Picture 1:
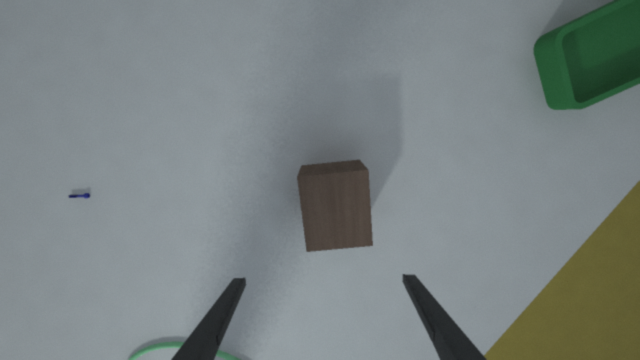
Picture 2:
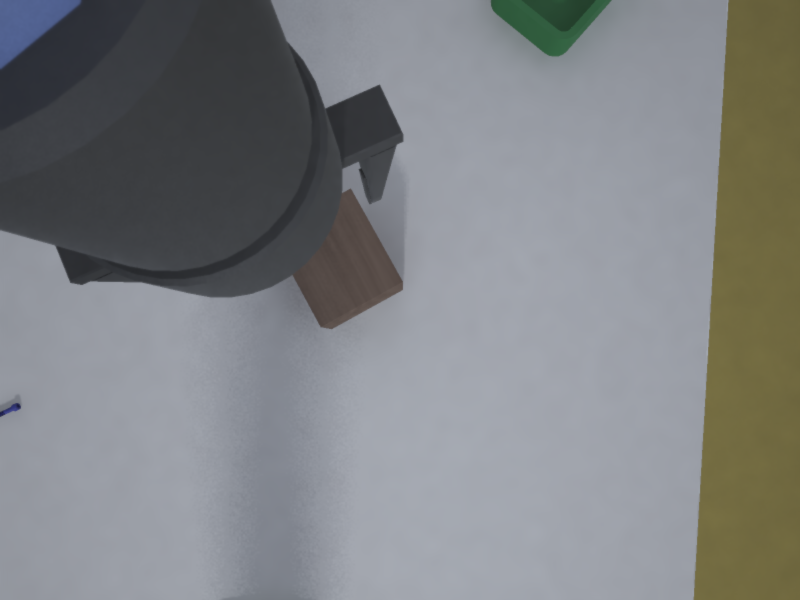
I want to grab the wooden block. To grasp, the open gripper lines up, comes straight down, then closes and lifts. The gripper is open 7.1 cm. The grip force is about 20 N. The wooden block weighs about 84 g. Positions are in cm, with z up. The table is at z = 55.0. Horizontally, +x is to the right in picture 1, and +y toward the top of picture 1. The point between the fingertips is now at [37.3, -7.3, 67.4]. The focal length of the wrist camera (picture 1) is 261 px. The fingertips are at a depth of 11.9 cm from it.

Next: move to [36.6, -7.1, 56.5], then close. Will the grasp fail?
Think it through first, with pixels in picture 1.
Open fingertips: [272, 200] and [355, 198]
Their height above the table: 1.5 cm
Way in: a finger hits the wooden block at [360, 212].
Answer: Yes.
